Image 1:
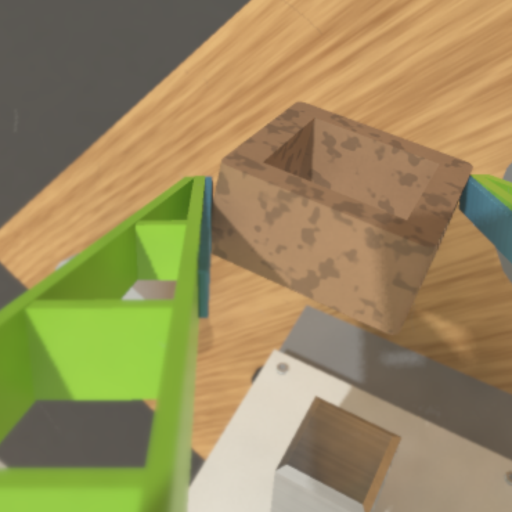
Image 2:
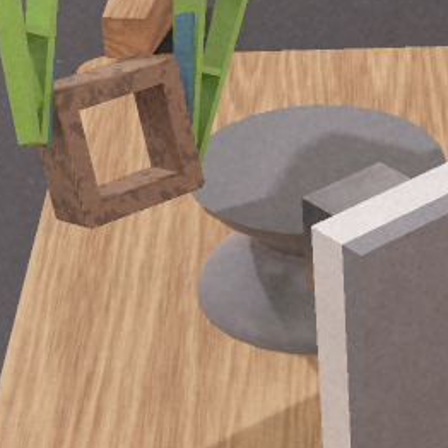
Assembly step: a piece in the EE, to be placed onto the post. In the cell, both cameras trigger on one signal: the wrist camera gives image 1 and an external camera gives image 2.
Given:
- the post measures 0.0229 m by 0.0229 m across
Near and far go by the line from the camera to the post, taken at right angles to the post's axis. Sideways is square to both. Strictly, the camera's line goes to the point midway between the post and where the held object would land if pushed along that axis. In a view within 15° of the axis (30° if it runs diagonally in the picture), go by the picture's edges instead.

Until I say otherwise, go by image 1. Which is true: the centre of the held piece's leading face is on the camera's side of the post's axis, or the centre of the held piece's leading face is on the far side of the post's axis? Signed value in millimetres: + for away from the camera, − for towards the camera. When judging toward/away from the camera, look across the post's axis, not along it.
+5
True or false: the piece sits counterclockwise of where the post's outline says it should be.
True.
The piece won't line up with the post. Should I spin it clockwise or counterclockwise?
Spin it 1.6° clockwise.
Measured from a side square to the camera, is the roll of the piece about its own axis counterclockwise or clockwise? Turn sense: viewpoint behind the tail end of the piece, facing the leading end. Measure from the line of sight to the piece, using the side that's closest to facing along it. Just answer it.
Clockwise
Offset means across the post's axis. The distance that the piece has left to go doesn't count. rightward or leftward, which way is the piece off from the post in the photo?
leftward
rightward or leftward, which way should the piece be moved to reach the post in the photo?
rightward
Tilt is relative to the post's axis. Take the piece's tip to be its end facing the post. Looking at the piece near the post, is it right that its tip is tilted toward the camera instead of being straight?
Yes
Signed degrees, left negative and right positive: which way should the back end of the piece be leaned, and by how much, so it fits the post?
-6.8°
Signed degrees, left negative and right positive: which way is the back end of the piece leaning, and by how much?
+6.8°
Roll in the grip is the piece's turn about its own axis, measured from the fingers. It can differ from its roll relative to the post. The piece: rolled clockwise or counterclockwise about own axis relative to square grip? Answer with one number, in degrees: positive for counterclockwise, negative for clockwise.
-27.0
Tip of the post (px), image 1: (340, 450)
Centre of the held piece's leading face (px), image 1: (329, 244)
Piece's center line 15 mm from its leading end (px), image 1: (352, 171)
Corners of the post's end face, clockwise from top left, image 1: (320, 401), (392, 436), (362, 504), (286, 464)
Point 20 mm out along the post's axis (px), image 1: (350, 407)
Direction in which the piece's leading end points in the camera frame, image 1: [-0.18, 0.83, 0.53]
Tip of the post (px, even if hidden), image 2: (337, 219)
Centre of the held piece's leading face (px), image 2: (132, 142)
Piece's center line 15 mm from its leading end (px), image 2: (103, 137)
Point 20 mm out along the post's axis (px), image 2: (282, 187)
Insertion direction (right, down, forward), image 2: [0.68, 0.37, -0.63]
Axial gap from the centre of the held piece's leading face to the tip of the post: 65 mm
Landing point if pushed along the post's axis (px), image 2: (300, 244)
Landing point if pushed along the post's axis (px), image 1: (301, 422)
